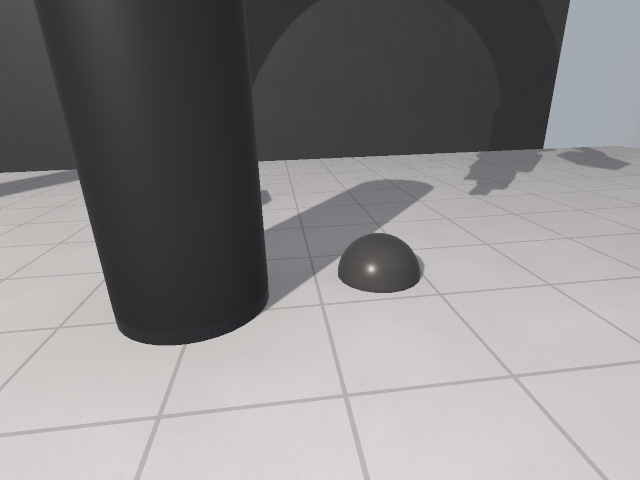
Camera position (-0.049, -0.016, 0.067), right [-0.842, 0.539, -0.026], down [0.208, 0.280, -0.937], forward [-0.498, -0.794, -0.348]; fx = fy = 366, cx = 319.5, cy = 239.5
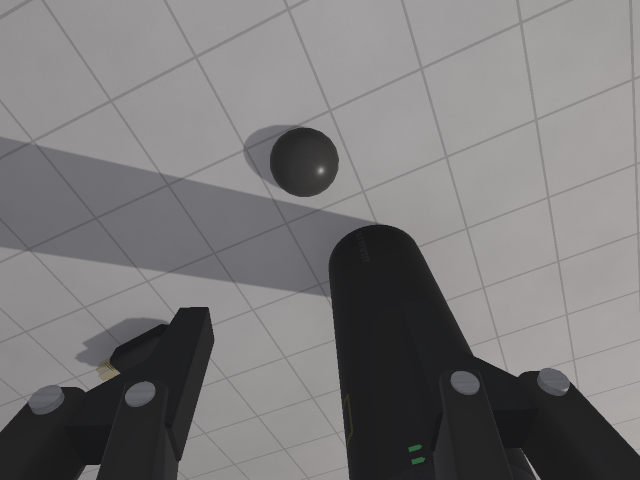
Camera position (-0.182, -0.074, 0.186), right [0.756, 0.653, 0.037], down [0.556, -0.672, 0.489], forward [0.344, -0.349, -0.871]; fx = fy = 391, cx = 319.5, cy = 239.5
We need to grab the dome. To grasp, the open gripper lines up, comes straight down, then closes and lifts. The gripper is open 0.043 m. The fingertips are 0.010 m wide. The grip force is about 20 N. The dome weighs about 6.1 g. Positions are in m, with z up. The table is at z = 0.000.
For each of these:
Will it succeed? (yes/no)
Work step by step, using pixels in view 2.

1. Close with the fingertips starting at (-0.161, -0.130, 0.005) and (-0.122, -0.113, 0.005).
Open fingertips: (261, 155) and (347, 180)
Their height above the table: 0.005 m
Way in: clear.
The fingers overlap it by 0.012 m from their tips.
Width at the pads: 0.031 m
Once gripped, the pads press on it about 20° from head-on.
Weight: about 6.1 g
Center of mass: (304, 166), 0.001 m horizontally from the middle of where it's gripped
The pads can hold that.
Answer: yes
